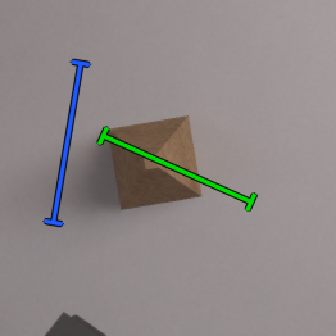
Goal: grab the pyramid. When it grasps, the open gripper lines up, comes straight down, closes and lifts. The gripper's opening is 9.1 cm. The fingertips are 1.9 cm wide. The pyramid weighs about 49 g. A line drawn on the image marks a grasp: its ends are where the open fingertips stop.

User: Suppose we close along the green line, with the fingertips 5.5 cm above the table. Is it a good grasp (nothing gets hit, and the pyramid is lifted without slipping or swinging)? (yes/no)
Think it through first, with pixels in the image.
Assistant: Open fingertips: (103, 135) and (251, 202)
Way in: clear.
The fingers overlap it by 2.8 cm from their tips.
Width at the pads: 2.8 cm
Once gripped, the pads press on it about 20° from head-on.
Weight: about 49 g
Center of mass: (153, 162), 0.2 cm horizontally from the middle of where it's gripped
The pads can hold that.
Answer: yes
